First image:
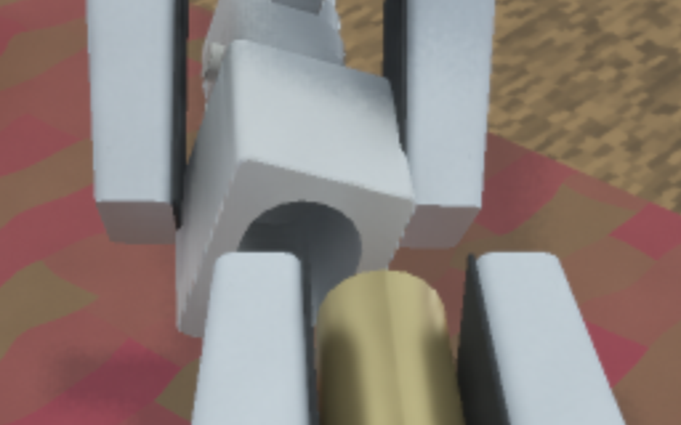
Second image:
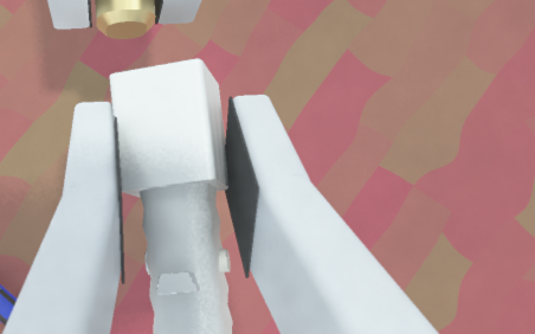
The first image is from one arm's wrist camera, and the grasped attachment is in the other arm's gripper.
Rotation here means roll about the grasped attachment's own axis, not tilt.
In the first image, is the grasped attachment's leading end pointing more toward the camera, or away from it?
toward
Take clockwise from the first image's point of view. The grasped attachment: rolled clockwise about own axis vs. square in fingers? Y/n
yes
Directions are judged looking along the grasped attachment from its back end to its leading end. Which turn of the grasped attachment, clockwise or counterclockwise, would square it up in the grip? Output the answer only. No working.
clockwise
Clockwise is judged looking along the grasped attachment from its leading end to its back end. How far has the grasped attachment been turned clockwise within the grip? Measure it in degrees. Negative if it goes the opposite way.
+17
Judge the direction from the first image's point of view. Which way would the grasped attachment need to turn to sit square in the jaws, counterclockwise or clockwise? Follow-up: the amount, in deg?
17° counterclockwise
